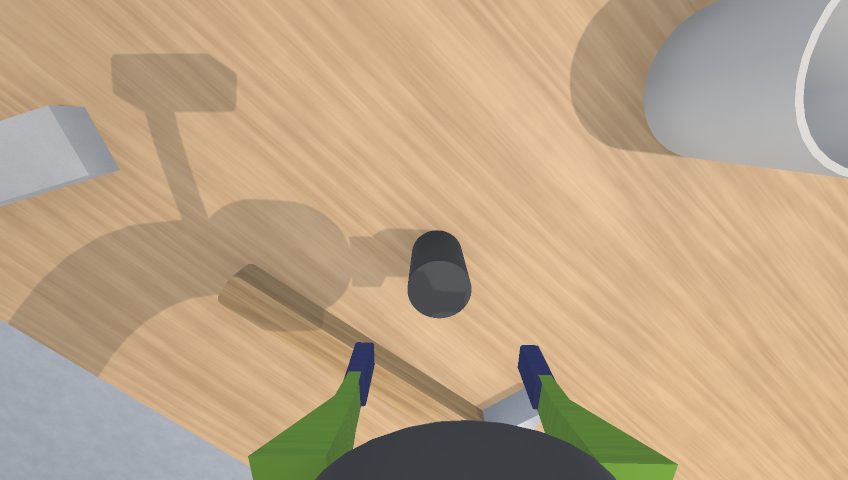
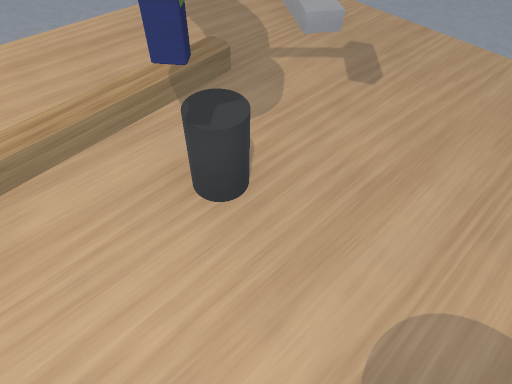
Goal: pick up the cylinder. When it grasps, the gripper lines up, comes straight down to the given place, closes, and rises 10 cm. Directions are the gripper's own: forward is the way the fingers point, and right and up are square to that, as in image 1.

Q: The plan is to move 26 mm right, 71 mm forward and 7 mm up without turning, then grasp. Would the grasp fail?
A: Yes.

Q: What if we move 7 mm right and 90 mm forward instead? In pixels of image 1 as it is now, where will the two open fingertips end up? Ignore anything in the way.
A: (402, 271) and (495, 273)

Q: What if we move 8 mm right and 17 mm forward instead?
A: (395, 332) and (526, 334)

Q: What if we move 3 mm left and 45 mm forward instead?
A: (381, 303) and (493, 305)

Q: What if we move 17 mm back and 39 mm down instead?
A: (372, 451) and (518, 454)
